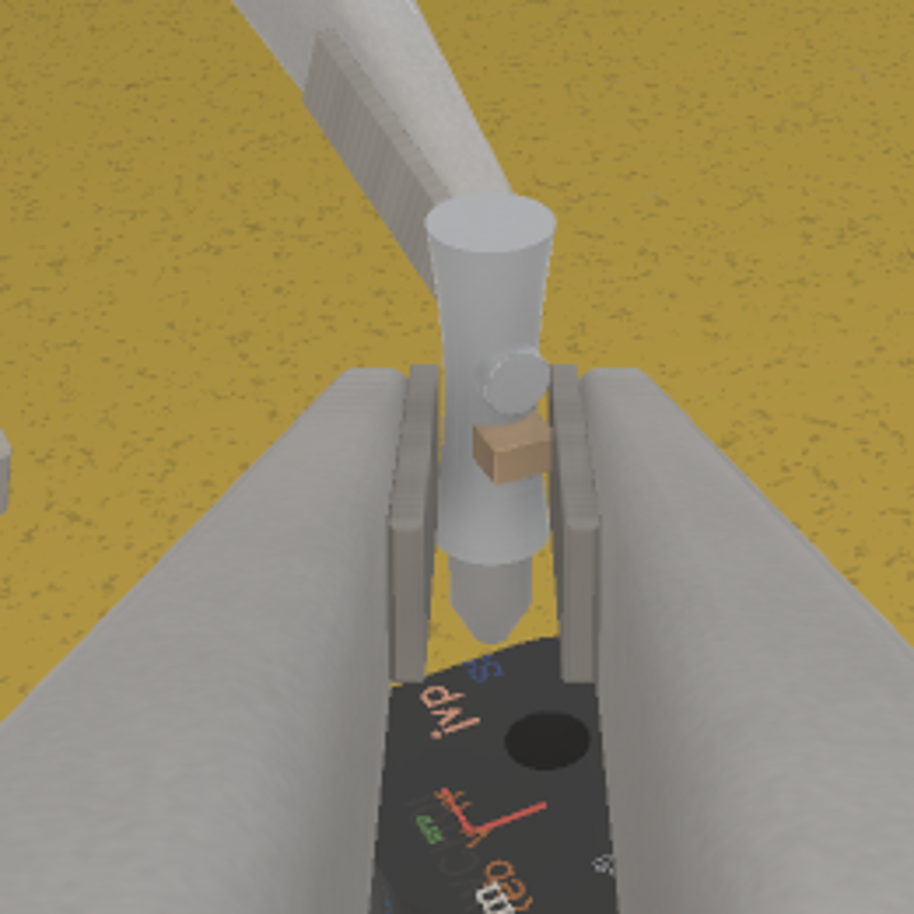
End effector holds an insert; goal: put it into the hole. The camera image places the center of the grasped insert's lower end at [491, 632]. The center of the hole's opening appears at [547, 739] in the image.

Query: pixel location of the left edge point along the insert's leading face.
[472, 632]

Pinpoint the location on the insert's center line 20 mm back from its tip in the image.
[490, 430]

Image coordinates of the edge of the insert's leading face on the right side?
[509, 632]

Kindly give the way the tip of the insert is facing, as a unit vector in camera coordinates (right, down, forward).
[0.00, 0.86, 0.51]

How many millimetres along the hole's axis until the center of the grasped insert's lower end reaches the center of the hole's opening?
10 mm

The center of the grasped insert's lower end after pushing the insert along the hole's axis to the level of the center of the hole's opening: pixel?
[498, 723]

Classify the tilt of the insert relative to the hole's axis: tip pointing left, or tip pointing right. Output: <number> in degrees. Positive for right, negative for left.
-4

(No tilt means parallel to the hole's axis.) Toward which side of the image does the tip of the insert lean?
Left

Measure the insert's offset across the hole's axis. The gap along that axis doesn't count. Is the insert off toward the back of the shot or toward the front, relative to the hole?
Toward the back

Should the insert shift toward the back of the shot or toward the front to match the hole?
Toward the front

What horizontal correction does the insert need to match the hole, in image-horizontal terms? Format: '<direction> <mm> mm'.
right 4 mm

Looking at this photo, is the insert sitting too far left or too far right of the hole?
It's sitting too far left.
